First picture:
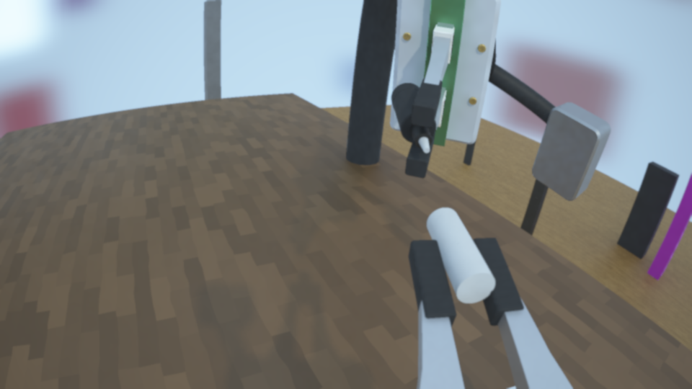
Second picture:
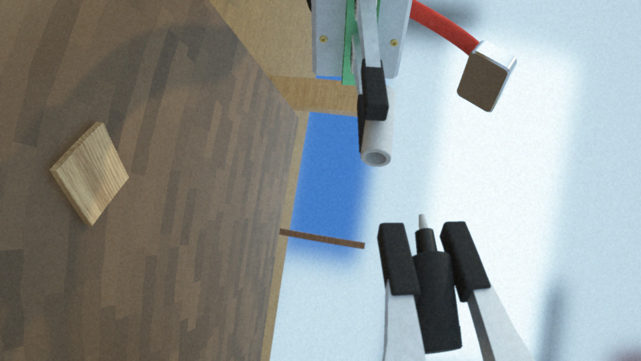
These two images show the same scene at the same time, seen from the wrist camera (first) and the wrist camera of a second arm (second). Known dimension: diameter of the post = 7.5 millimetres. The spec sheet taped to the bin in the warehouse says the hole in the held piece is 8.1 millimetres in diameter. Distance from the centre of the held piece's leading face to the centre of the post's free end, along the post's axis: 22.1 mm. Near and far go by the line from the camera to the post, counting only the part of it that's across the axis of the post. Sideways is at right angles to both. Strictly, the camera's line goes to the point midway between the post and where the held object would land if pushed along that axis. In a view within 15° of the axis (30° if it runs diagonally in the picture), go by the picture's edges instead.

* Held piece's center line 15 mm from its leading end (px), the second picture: (379, 128)
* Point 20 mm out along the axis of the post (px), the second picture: (413, 169)
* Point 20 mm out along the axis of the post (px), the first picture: (438, 183)
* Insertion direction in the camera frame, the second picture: [0.00, 0.84, -0.54]
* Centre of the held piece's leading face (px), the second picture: (375, 158)
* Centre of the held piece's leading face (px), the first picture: (442, 221)
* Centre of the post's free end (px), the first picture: (426, 150)
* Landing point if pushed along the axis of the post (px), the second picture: (381, 211)
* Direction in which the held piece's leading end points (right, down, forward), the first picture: [-0.07, -0.50, 0.87]
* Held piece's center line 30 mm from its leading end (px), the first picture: (470, 277)
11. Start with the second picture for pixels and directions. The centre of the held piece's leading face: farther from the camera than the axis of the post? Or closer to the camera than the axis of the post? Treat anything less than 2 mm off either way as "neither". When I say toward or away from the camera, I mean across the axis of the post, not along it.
Closer
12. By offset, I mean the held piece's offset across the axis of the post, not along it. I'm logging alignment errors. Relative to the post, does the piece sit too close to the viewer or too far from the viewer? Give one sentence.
It sits too close to the viewer.
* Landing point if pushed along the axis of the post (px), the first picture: (430, 182)
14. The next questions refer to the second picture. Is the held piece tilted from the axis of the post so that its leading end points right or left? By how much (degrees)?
Left, 11°
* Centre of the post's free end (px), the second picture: (421, 215)
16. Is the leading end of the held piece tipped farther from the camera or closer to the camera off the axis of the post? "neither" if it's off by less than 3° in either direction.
neither
